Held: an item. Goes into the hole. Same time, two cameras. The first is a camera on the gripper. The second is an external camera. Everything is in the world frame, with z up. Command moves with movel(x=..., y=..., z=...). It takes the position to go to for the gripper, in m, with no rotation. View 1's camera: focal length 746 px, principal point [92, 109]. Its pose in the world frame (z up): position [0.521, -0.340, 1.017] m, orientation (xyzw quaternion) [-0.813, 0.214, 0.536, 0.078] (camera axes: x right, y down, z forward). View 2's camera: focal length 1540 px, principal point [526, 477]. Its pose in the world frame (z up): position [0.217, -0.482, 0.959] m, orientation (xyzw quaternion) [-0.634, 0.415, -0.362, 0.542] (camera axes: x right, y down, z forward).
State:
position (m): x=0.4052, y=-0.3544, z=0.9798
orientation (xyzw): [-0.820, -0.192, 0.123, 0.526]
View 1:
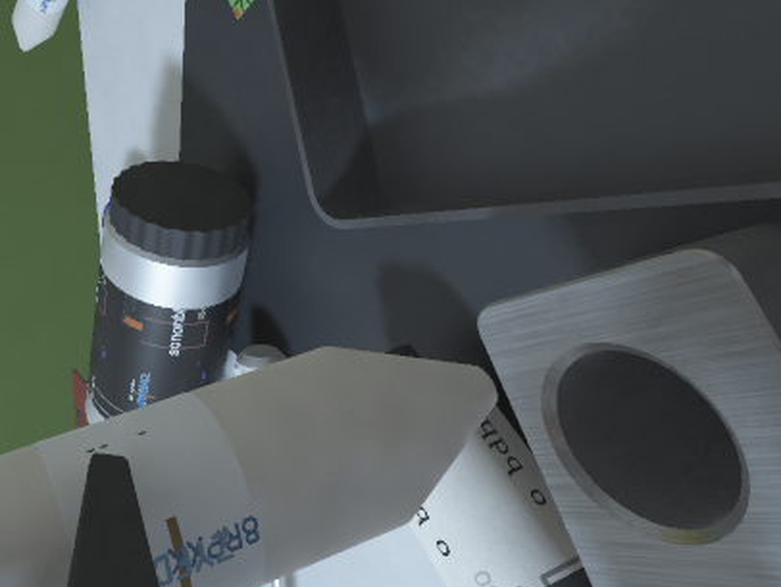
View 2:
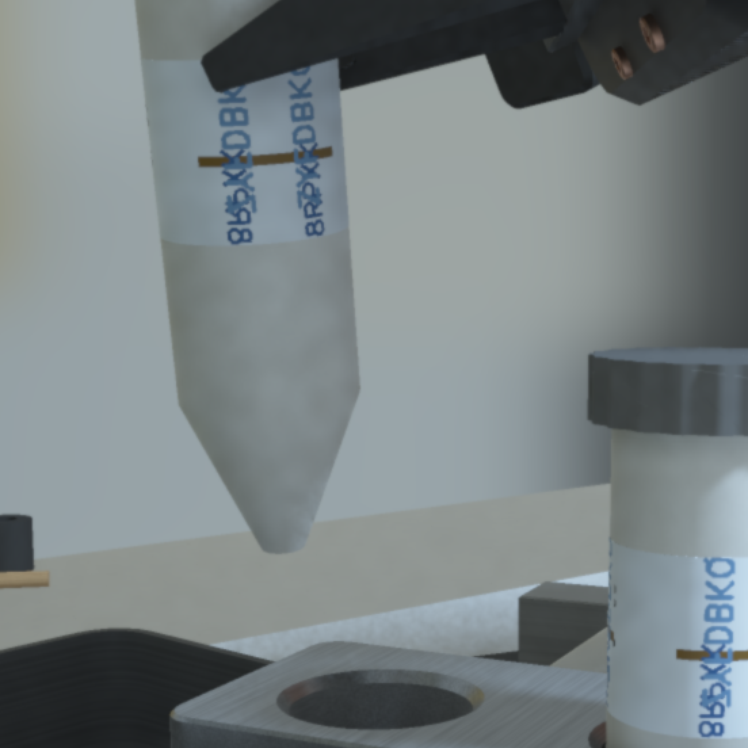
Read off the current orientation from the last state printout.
[-0.820, -0.192, 0.123, 0.526]
